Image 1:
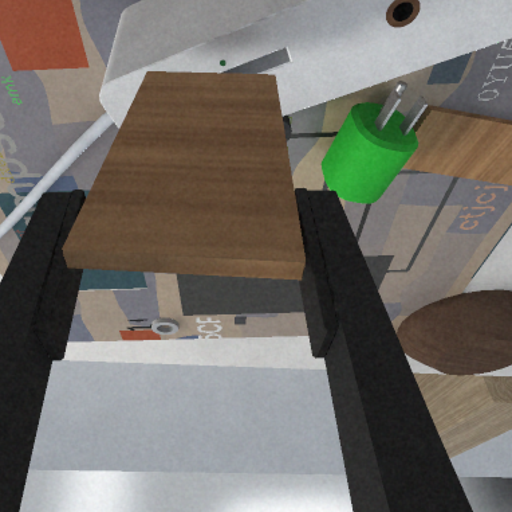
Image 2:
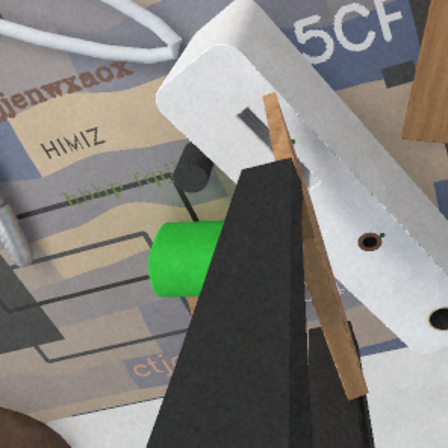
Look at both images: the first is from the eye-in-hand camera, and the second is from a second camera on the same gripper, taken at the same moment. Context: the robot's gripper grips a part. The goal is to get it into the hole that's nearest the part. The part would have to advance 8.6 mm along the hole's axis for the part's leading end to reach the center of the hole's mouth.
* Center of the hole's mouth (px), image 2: (279, 150)
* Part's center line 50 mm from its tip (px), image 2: (308, 232)
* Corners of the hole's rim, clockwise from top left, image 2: (236, 116), (247, 108), (320, 182), (309, 189)
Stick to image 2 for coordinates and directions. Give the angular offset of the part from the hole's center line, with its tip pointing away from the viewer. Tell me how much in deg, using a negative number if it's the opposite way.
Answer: 8.1
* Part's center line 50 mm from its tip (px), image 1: (197, 167)
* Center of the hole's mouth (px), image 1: (229, 77)
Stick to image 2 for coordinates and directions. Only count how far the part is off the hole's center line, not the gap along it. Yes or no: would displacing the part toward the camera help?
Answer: No
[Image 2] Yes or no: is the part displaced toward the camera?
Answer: Yes
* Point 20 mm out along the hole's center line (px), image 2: (276, 184)
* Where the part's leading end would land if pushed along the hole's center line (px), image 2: (287, 132)
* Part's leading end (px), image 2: (286, 145)
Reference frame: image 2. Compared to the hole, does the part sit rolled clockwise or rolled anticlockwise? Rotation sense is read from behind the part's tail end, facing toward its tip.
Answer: Clockwise
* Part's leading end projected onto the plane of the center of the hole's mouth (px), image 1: (210, 64)
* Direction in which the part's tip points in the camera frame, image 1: [0.07, -0.59, 0.80]
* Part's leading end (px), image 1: (210, 79)
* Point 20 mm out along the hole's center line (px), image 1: (232, 114)
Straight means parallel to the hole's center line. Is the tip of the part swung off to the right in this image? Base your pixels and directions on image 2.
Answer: No.
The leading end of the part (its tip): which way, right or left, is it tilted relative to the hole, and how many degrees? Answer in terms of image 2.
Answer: Left, 8.3°
